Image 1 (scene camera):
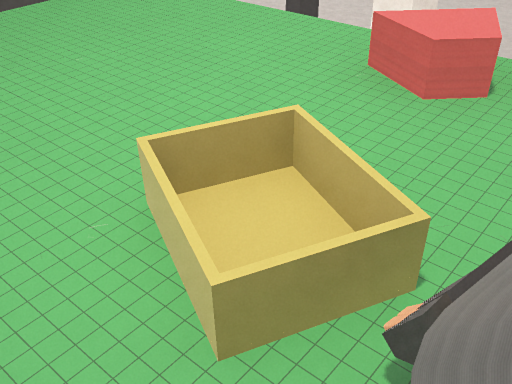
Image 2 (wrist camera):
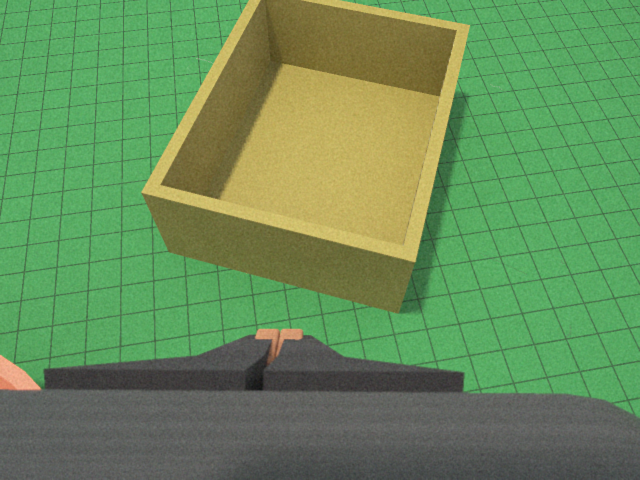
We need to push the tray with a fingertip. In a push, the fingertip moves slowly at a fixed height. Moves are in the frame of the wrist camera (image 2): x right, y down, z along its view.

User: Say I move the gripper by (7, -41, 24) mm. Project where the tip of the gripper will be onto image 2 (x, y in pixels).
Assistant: (307, 202)

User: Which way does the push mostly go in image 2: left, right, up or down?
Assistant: up

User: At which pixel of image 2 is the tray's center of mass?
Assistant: (322, 145)

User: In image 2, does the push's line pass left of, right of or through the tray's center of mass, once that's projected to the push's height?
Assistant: Through it

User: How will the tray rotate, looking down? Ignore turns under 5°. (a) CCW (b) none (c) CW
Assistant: b

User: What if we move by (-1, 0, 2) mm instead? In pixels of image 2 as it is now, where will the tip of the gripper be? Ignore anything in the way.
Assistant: (277, 345)

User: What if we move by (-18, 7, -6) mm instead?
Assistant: (208, 379)
